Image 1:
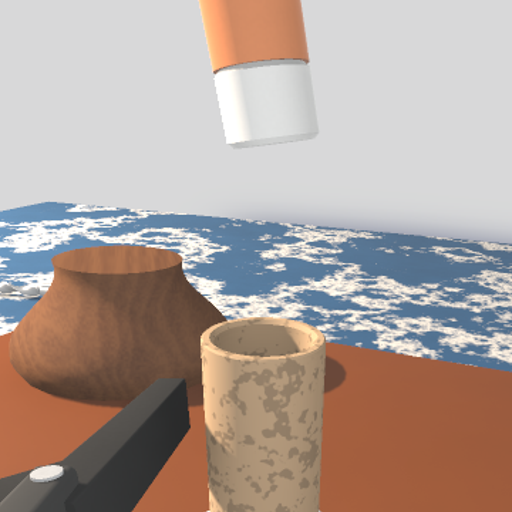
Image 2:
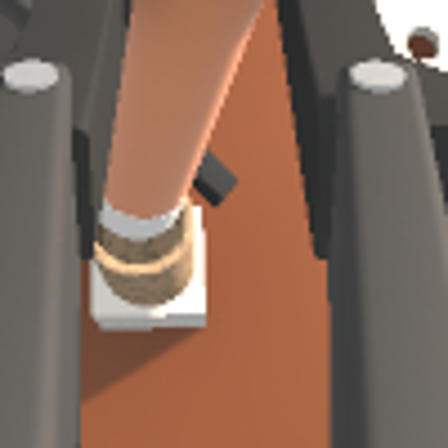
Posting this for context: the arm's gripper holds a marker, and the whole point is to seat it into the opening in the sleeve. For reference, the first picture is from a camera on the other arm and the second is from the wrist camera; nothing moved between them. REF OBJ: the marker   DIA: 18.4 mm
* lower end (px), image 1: (274, 143)
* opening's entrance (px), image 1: (264, 336)
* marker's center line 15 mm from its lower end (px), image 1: (260, 59)
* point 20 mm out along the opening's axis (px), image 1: (264, 245)
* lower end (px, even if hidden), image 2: (136, 198)
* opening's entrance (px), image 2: (136, 220)
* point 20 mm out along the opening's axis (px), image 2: (131, 200)
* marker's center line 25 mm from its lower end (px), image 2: (149, 151)
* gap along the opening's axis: 40 mm
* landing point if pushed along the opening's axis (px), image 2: (145, 237)
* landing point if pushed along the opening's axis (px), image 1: (274, 330)

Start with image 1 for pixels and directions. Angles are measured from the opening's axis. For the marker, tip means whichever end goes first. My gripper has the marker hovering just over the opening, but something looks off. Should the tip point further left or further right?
Further left.

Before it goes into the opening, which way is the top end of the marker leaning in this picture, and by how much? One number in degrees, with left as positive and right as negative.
11°

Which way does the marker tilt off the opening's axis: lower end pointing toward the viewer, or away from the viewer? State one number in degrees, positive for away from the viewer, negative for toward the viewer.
-4

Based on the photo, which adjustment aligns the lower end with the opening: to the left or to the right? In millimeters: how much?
2 mm left

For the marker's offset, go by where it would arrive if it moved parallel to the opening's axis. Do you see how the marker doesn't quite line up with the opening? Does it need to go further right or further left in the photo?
It needs to go further left.

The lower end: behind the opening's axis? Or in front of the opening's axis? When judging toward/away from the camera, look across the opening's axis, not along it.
behind

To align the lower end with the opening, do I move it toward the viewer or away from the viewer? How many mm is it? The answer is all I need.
4 mm toward

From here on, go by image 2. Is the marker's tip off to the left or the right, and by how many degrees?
The left, 9°

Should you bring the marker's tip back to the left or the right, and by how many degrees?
The right, 9°

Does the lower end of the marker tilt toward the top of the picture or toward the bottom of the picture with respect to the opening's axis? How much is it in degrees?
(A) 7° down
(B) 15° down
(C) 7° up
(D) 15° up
A
